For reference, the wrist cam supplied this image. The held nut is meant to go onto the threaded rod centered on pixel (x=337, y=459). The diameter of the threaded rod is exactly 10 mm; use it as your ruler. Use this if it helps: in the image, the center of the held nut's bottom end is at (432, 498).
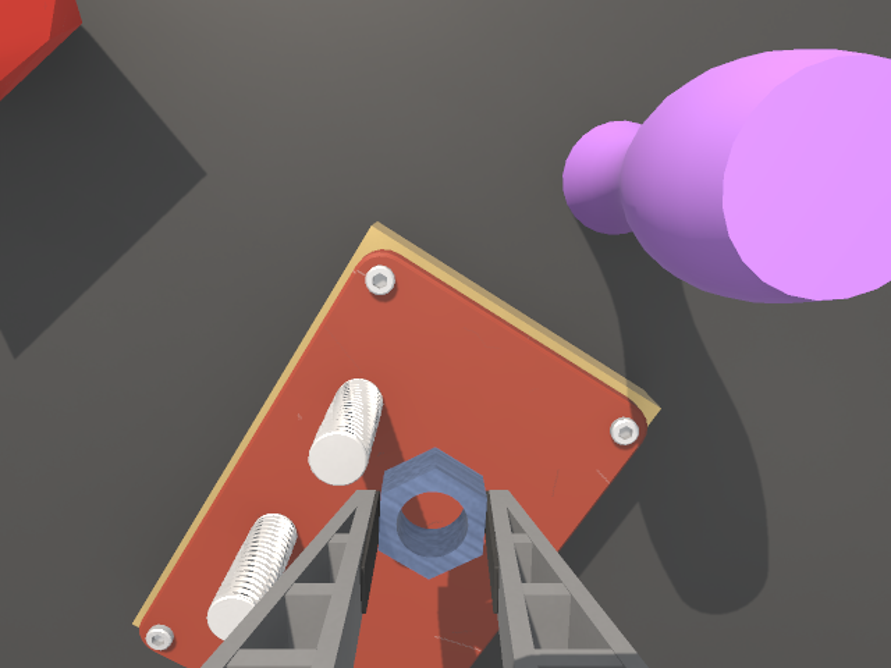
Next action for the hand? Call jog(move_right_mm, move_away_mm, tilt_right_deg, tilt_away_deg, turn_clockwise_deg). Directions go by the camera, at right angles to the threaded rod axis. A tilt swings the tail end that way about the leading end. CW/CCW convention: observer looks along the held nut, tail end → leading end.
jog(-16.3, -3.9, -1, 2, 0)
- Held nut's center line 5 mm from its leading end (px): (432, 513)
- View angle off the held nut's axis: 27 degrees
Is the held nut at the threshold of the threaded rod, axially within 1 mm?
Yes
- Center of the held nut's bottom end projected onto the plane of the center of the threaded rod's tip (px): (432, 497)
